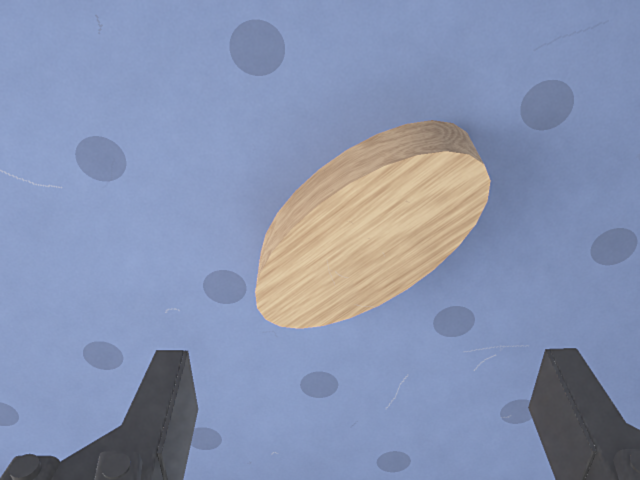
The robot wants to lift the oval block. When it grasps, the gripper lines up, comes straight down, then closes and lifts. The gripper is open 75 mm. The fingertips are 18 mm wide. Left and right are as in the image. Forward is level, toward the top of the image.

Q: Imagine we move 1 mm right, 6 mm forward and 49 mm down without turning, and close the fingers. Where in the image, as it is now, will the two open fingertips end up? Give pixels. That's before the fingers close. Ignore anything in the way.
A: (223, 234) and (488, 233)

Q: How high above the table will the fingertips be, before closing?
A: 14 mm

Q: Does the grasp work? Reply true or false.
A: true

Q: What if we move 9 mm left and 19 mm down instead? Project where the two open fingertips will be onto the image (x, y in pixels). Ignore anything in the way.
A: (171, 323) and (476, 322)

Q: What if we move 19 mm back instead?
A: (203, 435) and (519, 433)

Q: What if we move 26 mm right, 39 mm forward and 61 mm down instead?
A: (313, 107) and (592, 106)

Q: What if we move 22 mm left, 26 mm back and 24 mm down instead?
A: (139, 380) and (409, 379)

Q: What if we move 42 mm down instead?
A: (220, 267) and (489, 266)

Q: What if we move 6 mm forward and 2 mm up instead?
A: (188, 367) and (545, 366)

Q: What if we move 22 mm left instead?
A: (94, 380) and (437, 379)
